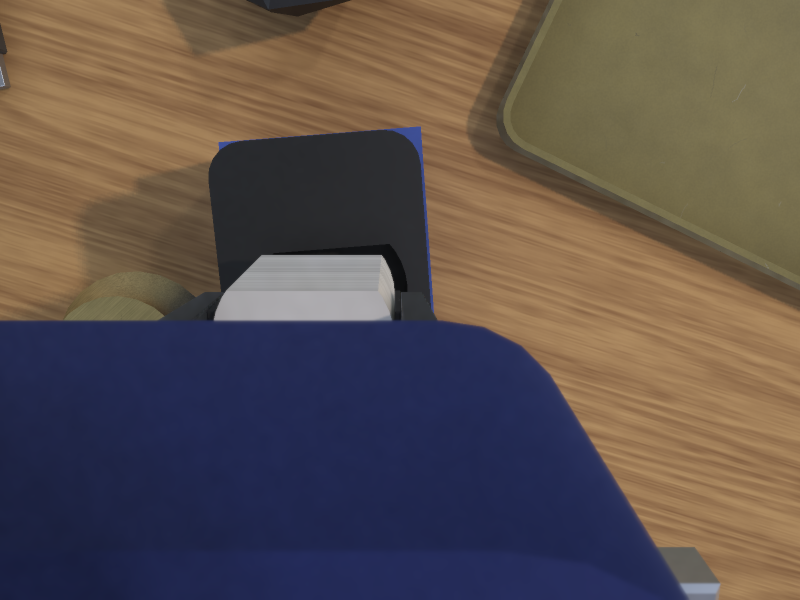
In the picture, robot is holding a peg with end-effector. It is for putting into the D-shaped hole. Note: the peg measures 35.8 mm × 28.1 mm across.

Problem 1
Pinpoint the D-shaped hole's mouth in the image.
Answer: [335, 291]
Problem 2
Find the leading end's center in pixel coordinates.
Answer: [322, 295]
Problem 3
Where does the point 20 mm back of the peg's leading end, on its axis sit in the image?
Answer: [314, 316]
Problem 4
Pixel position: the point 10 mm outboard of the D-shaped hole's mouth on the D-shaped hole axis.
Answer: [333, 297]
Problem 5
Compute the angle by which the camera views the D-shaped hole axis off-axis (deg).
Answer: 8 degrees
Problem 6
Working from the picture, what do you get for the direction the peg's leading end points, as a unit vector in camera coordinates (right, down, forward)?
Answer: [0.00, -0.24, 0.97]
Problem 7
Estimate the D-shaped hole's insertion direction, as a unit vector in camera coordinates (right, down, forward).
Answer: [-0.02, -0.15, 0.99]
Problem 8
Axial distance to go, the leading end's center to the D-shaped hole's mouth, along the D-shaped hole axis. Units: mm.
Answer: Unclear from nearly end-on: probably 4 to 24 mm. A look from the side would help.
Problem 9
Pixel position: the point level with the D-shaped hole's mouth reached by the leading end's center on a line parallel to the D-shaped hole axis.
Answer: [326, 288]
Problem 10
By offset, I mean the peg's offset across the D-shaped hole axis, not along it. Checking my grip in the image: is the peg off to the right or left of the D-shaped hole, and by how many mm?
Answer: Left, 2.4 mm
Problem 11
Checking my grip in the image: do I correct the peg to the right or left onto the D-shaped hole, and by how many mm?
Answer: Right, 2.4 mm
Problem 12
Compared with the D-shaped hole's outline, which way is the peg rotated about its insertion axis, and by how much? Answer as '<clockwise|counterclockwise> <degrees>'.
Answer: clockwise 4
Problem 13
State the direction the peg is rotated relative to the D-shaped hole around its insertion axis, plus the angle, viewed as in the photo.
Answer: clockwise, 4°
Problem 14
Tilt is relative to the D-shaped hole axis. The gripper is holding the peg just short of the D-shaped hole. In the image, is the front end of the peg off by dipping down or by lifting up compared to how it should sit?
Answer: up
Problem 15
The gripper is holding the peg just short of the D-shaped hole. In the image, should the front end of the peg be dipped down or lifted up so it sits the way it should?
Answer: down
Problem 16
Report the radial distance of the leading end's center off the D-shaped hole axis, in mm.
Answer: 2.6 mm
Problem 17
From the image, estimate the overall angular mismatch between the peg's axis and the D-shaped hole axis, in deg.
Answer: 6 degrees
